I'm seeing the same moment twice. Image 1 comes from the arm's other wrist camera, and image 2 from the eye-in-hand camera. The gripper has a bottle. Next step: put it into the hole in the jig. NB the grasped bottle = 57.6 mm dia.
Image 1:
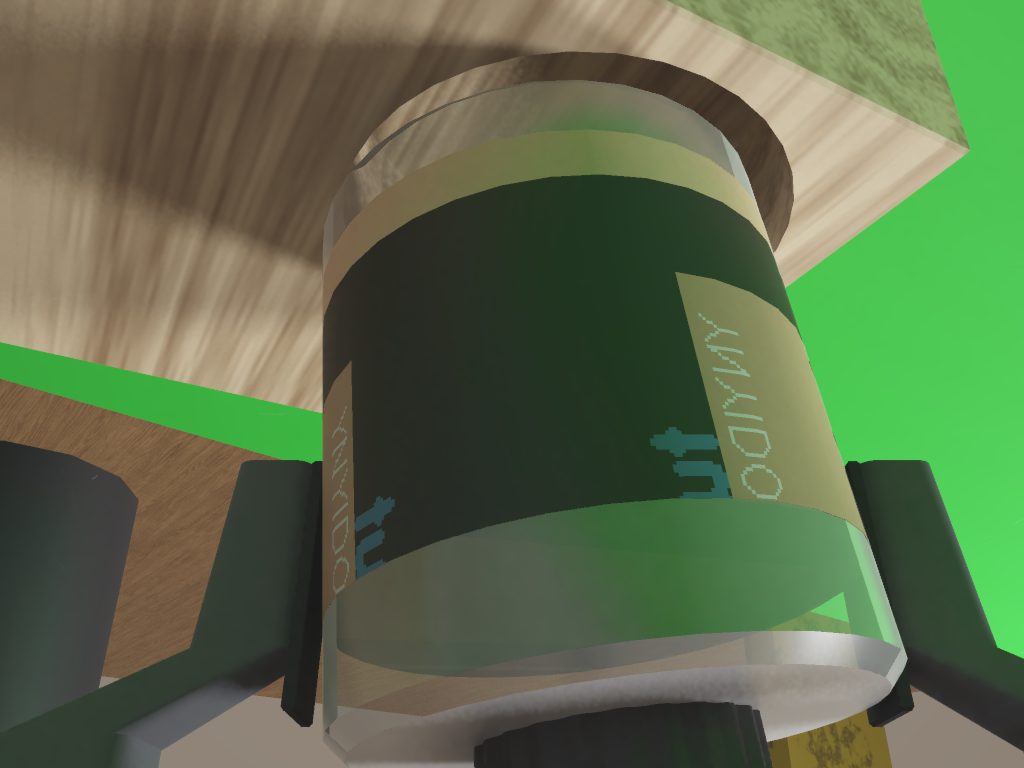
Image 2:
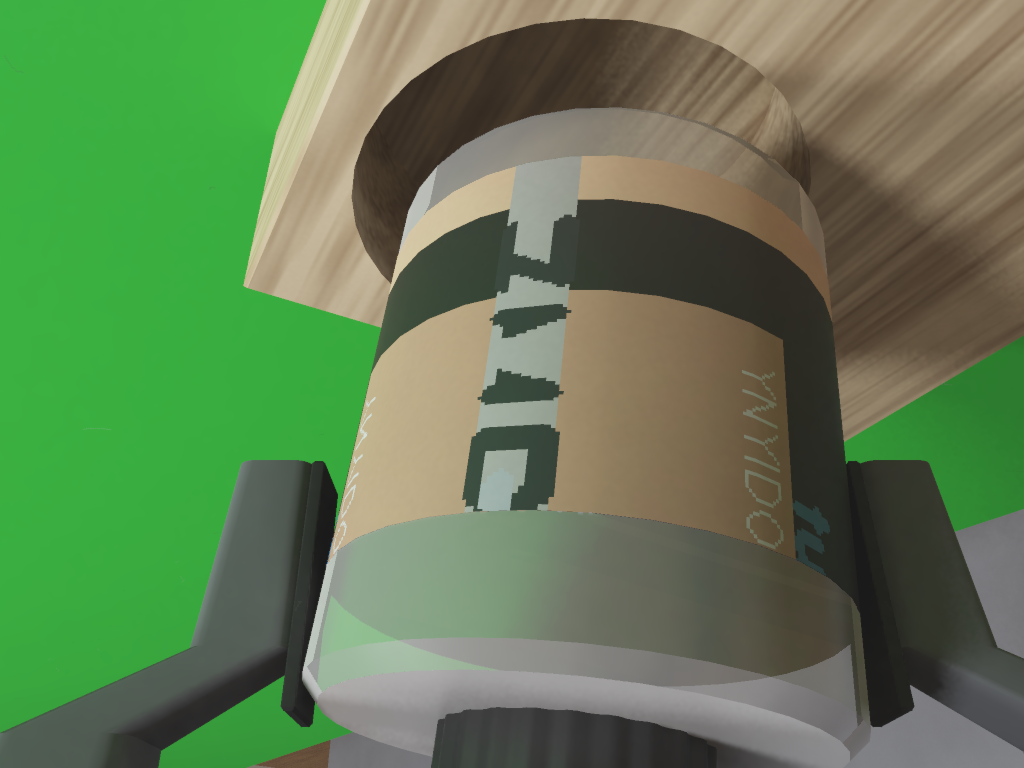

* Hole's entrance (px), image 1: (565, 231)
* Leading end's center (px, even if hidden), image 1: (536, 239)
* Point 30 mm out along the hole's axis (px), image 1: (572, 417)
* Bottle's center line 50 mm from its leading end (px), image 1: (593, 594)
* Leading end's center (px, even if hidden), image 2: (608, 259)
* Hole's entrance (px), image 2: (578, 218)
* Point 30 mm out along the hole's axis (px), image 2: (588, 398)
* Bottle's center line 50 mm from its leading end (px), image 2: (584, 603)
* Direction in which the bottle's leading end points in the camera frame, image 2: [0.11, -0.85, 0.52]
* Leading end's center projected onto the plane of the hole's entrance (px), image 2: (606, 236)
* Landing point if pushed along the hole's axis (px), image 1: (536, 214)

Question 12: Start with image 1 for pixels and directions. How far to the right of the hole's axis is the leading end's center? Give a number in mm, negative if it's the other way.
-4.1

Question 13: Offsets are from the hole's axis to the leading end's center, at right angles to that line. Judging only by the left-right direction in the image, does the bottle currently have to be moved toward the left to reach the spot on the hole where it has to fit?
No

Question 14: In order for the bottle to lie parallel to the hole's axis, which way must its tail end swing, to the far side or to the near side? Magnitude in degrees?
Far side, 1°

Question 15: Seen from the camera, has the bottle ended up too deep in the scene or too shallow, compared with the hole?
Too shallow

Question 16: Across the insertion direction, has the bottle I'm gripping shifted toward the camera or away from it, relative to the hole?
It has shifted toward the camera.
